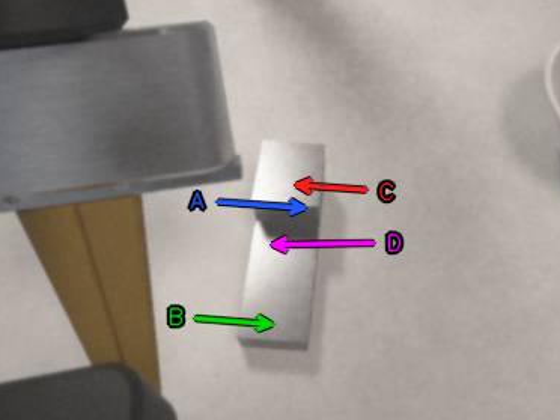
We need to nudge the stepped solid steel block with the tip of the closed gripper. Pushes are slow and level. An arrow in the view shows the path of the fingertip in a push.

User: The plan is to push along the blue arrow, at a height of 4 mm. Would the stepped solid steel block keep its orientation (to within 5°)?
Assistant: No

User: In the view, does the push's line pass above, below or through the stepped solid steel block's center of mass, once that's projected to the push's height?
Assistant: Above it

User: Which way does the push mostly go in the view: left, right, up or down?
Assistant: right
